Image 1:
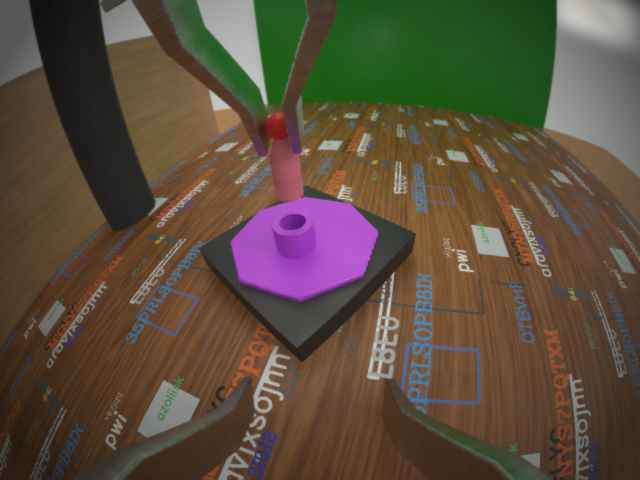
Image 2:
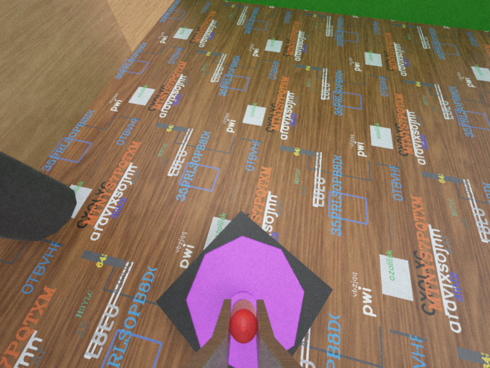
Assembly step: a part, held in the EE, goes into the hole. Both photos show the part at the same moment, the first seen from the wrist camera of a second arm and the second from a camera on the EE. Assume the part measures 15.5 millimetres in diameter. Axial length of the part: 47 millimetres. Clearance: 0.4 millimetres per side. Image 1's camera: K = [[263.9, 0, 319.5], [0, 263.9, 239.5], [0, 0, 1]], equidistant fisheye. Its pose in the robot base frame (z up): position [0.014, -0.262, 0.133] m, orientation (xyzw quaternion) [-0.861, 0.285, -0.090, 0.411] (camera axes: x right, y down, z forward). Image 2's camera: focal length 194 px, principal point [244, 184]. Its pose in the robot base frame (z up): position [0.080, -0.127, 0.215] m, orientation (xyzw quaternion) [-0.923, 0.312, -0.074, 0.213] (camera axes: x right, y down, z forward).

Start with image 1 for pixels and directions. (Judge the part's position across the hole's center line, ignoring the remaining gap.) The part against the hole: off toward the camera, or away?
away

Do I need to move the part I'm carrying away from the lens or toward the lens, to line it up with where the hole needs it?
I need to move it toward the lens.

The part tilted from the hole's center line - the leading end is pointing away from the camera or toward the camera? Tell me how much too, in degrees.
0 deg
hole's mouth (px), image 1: [292, 221]
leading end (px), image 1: [290, 195]
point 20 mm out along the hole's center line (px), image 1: [287, 192]
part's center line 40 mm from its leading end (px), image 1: [279, 126]
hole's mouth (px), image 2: [242, 311]
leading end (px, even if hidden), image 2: [243, 312]
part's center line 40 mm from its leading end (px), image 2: [243, 325]
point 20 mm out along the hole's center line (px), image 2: [242, 316]
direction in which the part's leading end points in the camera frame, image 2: [0.00, 0.44, 0.90]
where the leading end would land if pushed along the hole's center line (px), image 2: [243, 309]
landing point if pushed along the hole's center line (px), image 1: [294, 219]
